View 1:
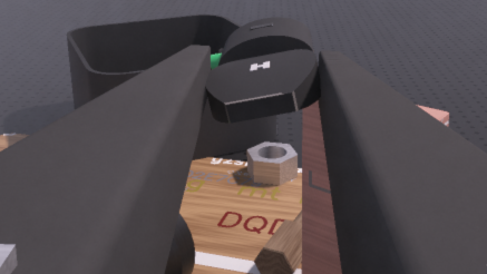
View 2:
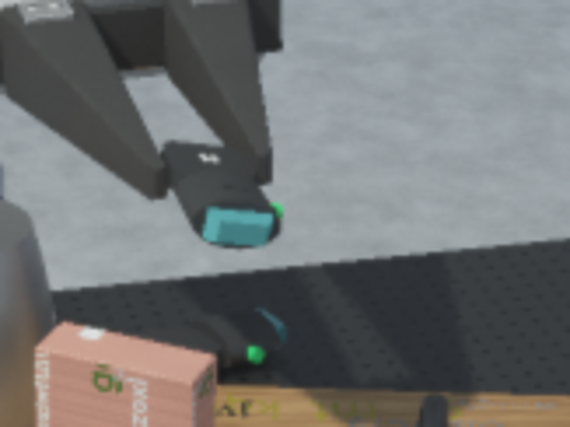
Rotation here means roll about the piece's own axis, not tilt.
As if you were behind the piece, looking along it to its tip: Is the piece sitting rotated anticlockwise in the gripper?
Yes

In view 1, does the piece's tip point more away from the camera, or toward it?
Away
